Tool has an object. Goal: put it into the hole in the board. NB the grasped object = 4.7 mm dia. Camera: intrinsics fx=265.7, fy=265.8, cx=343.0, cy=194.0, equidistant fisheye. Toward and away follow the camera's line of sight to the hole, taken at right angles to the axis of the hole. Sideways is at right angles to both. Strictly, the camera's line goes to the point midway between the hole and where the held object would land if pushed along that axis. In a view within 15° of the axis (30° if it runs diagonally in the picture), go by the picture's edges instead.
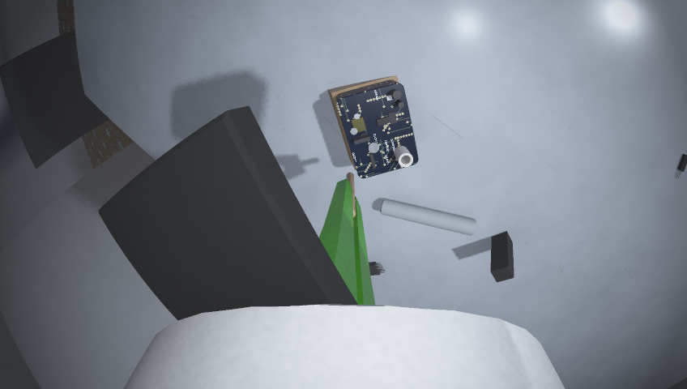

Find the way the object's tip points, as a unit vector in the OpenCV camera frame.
[0.02, -0.38, 0.92]
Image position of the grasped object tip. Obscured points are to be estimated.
[350, 175]
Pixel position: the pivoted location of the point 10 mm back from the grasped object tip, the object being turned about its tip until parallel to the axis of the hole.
[351, 183]
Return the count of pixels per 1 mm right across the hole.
1.6
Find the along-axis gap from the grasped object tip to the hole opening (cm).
0.17 cm
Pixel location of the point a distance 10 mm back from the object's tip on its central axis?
[350, 181]
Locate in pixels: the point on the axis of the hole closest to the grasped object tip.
[406, 161]
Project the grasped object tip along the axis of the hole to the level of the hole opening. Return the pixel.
[349, 174]
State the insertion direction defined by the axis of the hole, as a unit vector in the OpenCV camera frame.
[-0.04, -0.50, 0.86]
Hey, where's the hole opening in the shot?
[405, 160]
